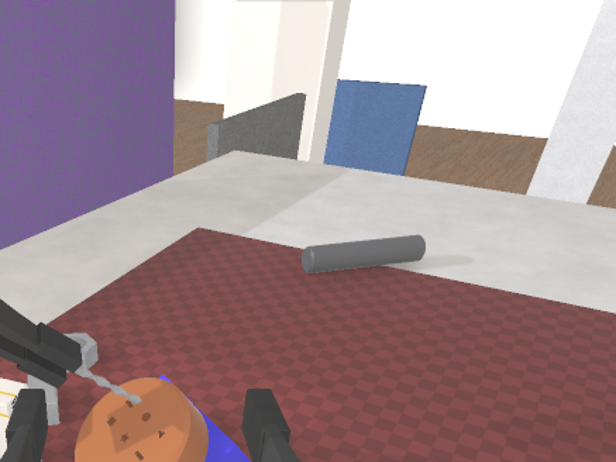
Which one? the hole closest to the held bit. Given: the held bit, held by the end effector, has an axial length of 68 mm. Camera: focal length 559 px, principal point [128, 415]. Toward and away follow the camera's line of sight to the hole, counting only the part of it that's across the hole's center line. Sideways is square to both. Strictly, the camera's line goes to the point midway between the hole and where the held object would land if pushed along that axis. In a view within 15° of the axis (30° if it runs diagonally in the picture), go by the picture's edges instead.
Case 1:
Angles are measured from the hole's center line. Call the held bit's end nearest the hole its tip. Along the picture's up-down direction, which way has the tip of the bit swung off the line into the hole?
Upward

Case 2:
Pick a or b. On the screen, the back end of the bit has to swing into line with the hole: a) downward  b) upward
b

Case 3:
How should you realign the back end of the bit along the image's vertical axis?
Tilt it up

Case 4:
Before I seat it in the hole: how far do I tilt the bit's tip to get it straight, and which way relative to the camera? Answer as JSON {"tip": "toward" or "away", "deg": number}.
{"tip": "away", "deg": 10}

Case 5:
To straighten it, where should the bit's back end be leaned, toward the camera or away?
It should be leaned toward the camera.

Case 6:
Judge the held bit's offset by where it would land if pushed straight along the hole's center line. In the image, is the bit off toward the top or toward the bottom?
Top
